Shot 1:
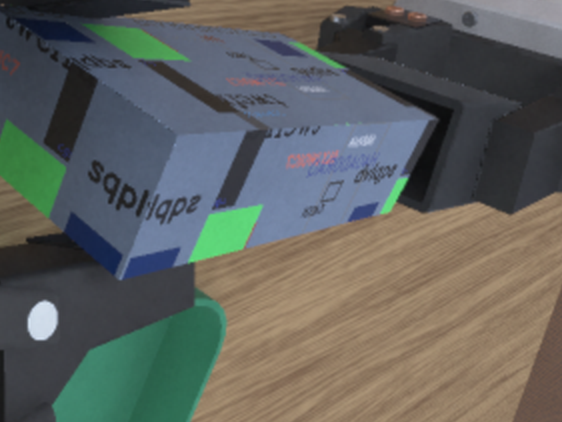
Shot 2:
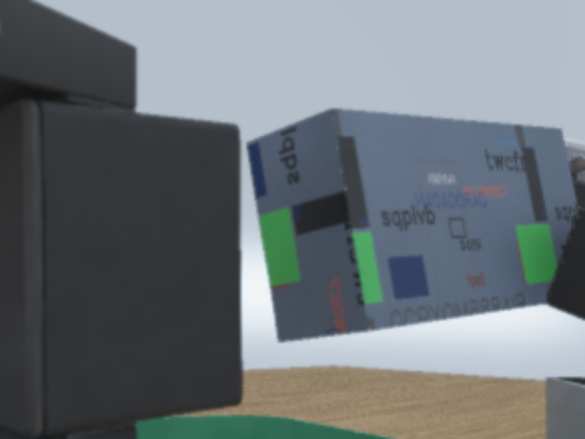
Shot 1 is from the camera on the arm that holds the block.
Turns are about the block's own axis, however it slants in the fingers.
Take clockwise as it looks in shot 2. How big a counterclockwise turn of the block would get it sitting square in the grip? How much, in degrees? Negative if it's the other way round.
-29.1
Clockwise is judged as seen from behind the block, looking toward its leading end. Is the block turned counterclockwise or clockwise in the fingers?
clockwise
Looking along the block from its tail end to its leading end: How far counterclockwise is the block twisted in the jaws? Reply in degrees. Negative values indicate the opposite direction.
-29.1
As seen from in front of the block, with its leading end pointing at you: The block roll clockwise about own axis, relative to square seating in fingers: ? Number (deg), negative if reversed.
-29.1
